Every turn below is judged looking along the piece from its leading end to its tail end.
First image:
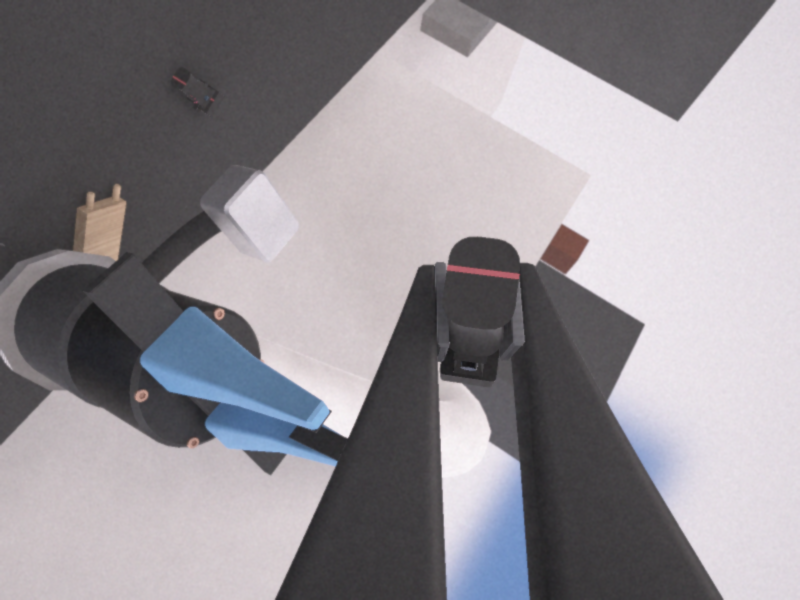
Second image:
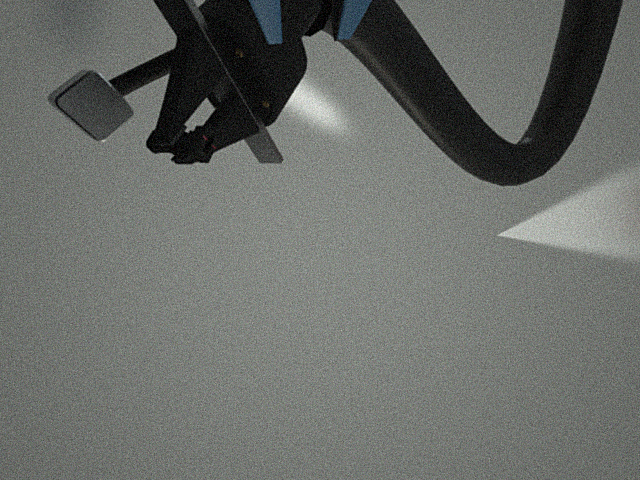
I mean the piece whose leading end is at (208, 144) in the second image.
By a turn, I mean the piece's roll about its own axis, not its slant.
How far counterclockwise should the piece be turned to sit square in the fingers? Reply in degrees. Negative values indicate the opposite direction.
-10.4
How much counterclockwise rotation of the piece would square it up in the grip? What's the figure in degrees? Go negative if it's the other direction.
-10.4
